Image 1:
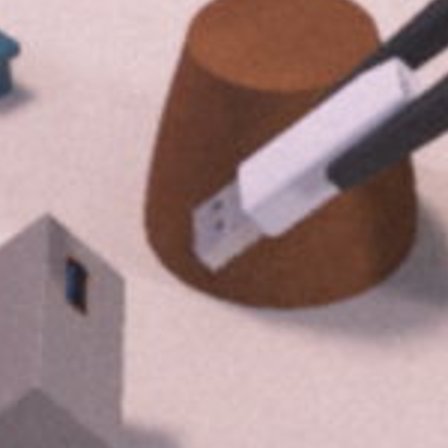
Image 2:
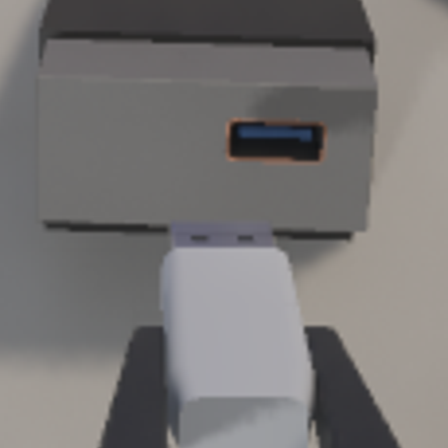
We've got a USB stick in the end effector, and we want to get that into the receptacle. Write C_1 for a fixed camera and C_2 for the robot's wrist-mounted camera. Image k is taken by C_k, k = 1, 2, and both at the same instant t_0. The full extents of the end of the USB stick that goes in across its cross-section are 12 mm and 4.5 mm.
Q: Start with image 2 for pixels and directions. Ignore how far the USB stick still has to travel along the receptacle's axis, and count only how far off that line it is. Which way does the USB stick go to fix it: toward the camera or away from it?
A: Toward the camera, 1 mm.
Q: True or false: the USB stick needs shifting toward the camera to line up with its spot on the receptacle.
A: True
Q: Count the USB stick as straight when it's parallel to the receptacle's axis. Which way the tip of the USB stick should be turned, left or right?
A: It should be turned to the right.
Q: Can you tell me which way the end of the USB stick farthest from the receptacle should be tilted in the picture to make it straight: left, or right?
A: Left
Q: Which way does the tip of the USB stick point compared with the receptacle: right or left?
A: Left
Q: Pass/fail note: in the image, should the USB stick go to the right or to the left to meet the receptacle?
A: To the right
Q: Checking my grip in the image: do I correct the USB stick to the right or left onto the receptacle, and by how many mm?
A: Right, 8 mm
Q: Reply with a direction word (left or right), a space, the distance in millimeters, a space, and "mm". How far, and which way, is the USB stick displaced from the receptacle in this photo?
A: left 8 mm
